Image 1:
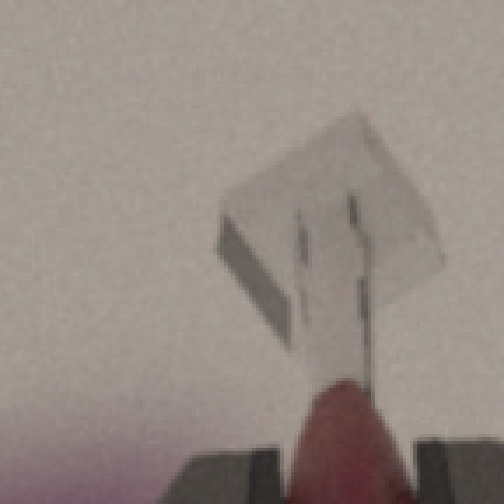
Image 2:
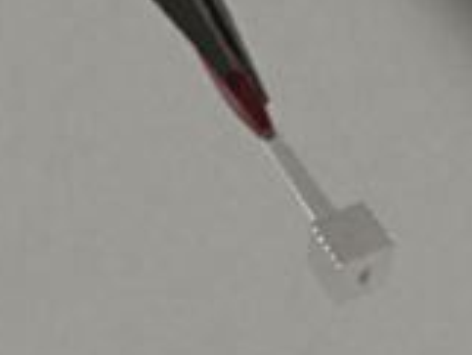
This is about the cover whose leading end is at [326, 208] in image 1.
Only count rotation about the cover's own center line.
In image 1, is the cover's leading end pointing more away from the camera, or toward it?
Away

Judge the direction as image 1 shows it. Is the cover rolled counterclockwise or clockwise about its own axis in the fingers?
Counterclockwise

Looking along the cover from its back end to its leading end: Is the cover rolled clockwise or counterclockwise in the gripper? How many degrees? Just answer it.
Counterclockwise, 31°
